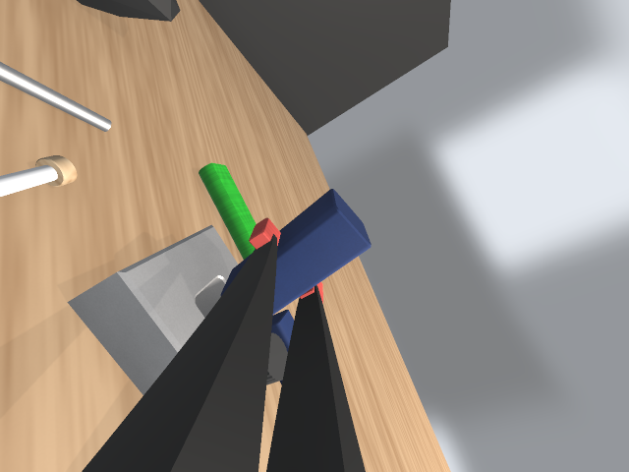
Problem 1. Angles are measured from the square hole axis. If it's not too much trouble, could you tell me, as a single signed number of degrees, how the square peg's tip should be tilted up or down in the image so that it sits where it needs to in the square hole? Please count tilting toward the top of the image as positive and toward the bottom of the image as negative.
+10°
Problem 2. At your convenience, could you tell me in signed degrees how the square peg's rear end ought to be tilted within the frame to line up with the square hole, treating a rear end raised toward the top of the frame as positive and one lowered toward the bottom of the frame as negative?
-10°
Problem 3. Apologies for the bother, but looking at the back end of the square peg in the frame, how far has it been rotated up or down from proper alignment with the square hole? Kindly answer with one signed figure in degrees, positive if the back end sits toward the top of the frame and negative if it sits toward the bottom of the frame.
+10°
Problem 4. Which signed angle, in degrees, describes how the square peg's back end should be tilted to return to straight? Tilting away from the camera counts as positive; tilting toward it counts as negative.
+2°
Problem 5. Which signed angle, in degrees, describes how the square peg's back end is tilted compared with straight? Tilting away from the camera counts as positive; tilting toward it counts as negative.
-2°
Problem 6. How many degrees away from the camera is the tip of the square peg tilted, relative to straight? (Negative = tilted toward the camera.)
2°
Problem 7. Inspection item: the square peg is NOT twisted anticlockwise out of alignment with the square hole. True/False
False
